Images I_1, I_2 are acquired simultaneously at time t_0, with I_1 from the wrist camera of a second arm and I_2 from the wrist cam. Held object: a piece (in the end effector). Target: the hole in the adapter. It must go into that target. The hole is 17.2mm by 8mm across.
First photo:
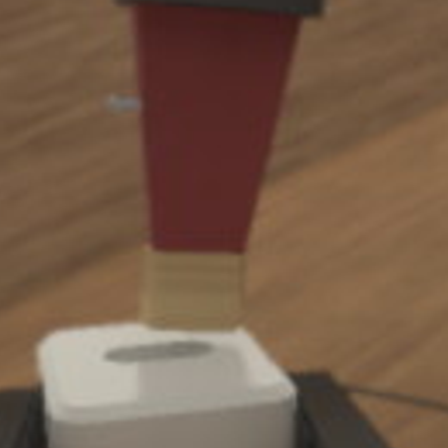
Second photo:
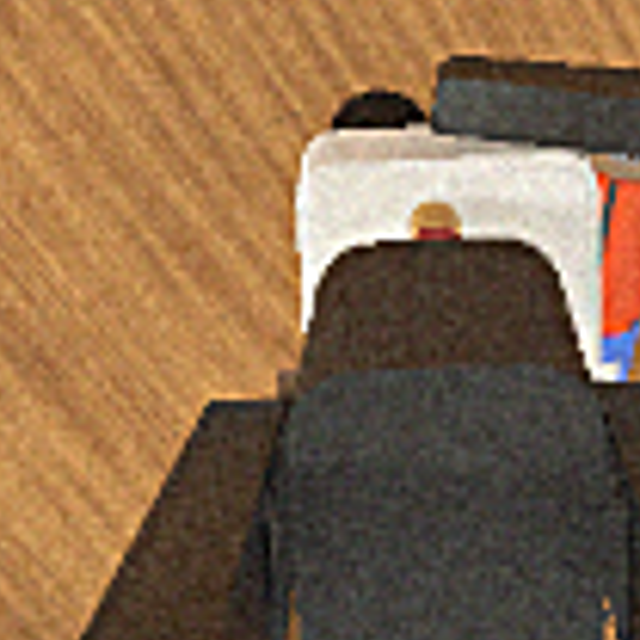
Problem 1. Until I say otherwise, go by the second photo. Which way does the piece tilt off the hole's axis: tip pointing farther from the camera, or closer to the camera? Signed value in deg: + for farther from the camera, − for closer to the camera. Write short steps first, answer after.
Tip at (436, 259)
50 mm back along its center line: (442, 381)
If it were straight, that would be at (447, 439)
The difference has a component of 56.3 px closer to the camera
At about 8.94 px/mm, that's 56.3 / 8.94 = 6.3 mm
Its rear end leans asin(6.3 / 50) = 7° that way, so its tip points farther from the camera
Final answer: 7
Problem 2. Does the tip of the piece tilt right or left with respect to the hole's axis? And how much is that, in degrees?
0°
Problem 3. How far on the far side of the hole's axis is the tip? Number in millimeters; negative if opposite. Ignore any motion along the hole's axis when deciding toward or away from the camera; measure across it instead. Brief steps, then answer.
The second photo: tip at (436, 259), hole at (436, 285)
The first photo: tip at (190, 326), hole at (159, 351)
Let g be the gap along the axis, d the offset away from the second photo's camera, and s the offset to the right in the second photo
s ≈ 0.2 mm
In the second photo it looks -3.3 mm out along the axis: 0.38 g + 0.93 d = -3.3
In the first photo it looks 3.6 mm out along the axis: 0.95 g - 0.05 d - 0.31 s = 3.6
Solving: g = 3.6 mm, d = -5.0 mm
Final answer: -5.0
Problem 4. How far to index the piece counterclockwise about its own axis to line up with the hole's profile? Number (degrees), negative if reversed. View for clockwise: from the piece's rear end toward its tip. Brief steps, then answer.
Across its tip, its midline runs from (412, 260) to (460, 258)
Matched to the hole, that would run from (412, 260) to (460, 258)
So it's rolled about 0°
Final answer: 0
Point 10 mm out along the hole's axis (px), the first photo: (156, 288)
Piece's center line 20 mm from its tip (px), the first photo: (201, 197)
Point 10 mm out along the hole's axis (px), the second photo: (437, 315)
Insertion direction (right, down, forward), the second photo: [-0.01, -0.36, 0.93]
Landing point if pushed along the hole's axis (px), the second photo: (435, 248)
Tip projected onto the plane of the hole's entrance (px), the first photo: (191, 348)
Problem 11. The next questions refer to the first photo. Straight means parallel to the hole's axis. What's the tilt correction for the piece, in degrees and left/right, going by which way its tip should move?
7° right
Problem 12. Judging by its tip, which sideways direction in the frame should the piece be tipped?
Right
